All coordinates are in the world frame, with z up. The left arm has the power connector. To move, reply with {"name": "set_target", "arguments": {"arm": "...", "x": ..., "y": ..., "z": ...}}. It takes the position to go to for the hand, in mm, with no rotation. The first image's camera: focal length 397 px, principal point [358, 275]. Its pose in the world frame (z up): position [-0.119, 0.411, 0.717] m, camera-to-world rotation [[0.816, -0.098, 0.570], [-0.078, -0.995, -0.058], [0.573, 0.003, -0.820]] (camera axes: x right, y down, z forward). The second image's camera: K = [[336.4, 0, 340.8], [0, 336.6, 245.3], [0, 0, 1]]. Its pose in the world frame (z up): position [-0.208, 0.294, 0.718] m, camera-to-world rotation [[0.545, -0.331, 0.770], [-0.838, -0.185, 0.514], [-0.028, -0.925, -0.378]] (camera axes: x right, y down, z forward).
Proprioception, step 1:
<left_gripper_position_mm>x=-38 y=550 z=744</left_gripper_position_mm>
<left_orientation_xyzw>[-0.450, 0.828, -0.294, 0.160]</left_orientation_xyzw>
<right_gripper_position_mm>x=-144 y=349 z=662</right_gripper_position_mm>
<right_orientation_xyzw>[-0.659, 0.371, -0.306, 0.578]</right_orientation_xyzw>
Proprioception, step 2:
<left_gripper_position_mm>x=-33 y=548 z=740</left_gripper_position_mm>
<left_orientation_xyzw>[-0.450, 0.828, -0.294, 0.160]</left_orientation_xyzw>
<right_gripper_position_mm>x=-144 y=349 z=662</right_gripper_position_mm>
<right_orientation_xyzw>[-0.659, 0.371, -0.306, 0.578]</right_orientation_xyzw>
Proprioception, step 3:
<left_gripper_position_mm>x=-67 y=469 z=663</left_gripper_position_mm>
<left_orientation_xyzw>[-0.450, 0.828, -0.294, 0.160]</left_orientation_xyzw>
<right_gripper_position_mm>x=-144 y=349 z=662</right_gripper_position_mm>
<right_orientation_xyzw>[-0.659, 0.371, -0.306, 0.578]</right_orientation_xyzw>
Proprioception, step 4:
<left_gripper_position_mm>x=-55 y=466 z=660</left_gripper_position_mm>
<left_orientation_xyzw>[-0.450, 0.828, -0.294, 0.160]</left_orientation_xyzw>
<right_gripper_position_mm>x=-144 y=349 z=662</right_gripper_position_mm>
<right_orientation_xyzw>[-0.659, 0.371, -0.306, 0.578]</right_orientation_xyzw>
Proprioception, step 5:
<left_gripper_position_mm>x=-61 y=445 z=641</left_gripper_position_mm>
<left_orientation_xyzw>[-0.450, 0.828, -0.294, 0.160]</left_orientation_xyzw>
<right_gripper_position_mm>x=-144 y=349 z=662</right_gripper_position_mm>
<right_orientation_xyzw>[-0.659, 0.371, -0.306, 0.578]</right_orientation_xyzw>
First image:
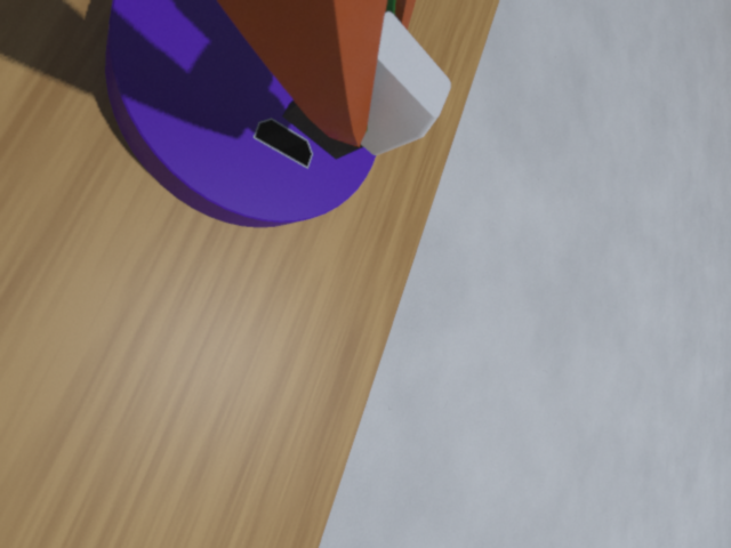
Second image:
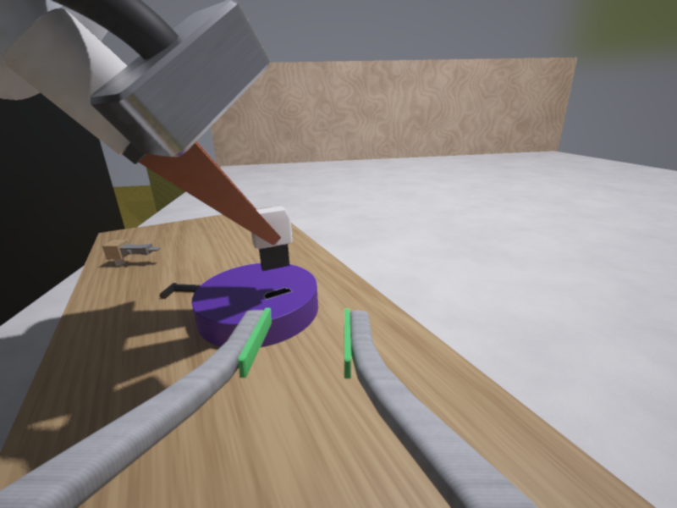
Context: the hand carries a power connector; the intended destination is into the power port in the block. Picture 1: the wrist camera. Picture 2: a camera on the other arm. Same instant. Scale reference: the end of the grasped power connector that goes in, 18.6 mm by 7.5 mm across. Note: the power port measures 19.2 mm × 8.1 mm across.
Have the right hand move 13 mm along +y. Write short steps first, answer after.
Now at x=-144 y=349 z=662
Move by x=0 y=13 z=0
x: -144 + 0 = -144
y: 349 + 13 = 362
z: 662 + 0 = 662
=> {"name": "set_target", "arguments": {"arm": "right", "x": -144, "y": 362, "z": 662}}

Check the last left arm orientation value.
[-0.450, 0.828, -0.294, 0.160]
